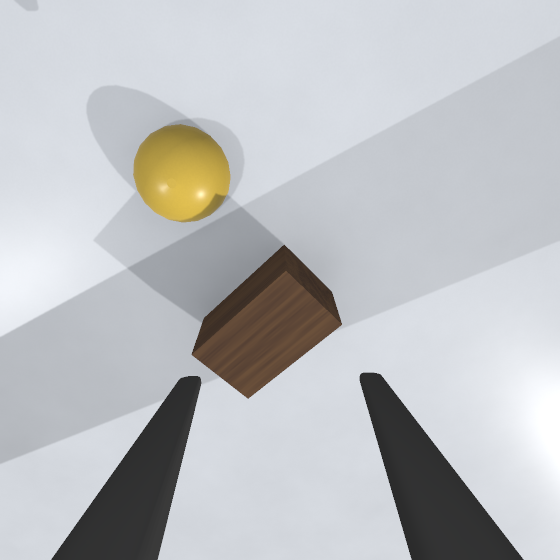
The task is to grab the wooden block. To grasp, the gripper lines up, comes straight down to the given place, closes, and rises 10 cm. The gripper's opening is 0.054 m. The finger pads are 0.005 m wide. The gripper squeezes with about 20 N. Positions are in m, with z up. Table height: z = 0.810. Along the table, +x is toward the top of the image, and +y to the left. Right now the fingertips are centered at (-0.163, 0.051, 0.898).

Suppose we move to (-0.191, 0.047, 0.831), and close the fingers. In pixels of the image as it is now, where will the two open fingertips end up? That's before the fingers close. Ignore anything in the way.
(236, 341) and (338, 339)

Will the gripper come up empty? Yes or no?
Yes
